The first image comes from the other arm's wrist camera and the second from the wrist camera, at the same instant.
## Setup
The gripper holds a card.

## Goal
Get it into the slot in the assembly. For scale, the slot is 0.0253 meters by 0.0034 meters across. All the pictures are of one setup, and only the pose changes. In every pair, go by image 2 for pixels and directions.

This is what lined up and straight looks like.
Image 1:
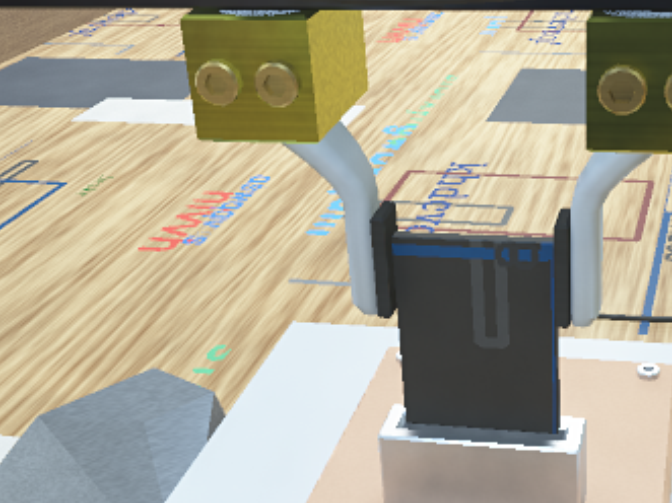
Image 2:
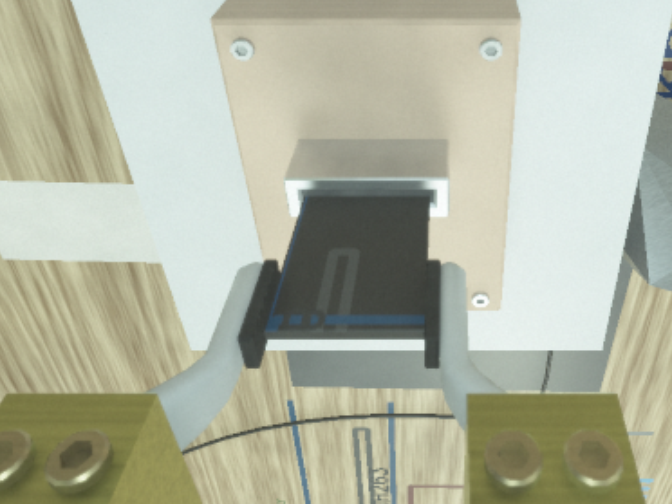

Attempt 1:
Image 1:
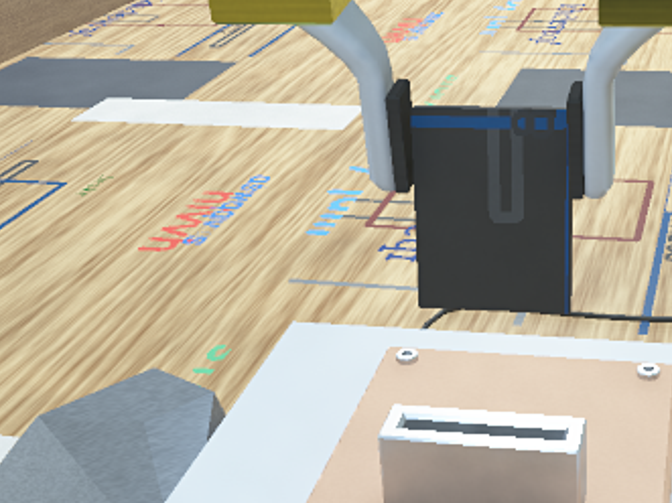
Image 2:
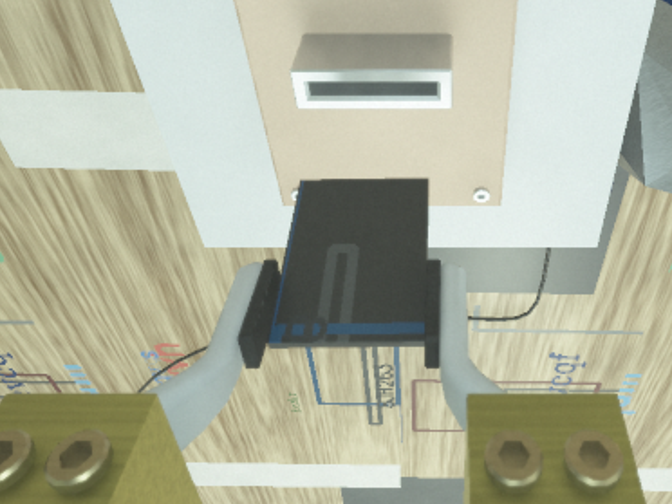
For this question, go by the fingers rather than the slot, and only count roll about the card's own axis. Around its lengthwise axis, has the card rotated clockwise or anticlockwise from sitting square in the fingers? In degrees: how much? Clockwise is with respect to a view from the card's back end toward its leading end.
anticlockwise, 1.1°

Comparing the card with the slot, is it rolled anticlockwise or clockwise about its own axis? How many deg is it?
anticlockwise, 1.1°

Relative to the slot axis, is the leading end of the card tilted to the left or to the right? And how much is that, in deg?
left, 1.4°
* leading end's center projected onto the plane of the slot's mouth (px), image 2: (372, 129)
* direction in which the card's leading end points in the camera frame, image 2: [0.00, -0.72, 0.70]

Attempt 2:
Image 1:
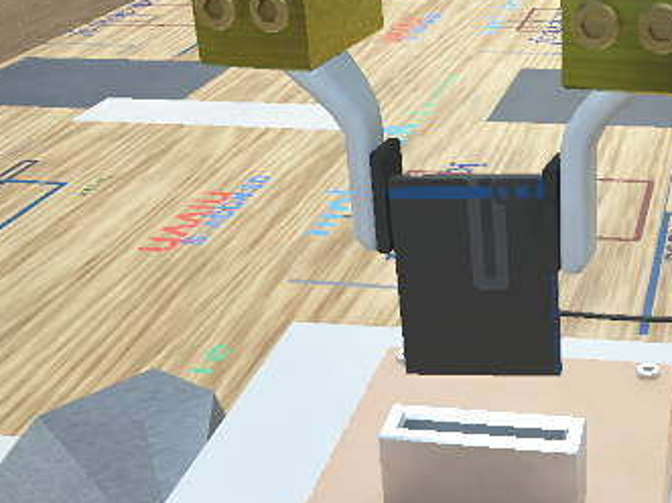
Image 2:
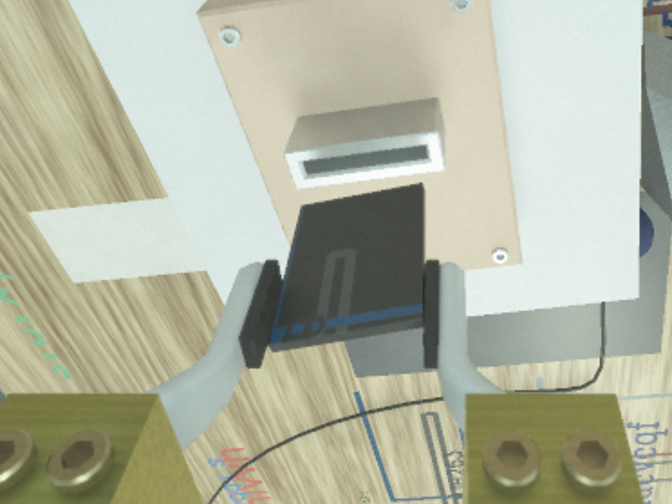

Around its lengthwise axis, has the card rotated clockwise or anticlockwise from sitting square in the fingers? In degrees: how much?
anticlockwise, 12.1°

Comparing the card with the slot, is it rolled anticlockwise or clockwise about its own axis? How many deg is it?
anticlockwise, 3.1°

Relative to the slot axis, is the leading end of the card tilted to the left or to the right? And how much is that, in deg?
left, 2.2°
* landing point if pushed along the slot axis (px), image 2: (367, 172)
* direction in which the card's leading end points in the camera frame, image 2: [-0.03, -0.56, 0.83]
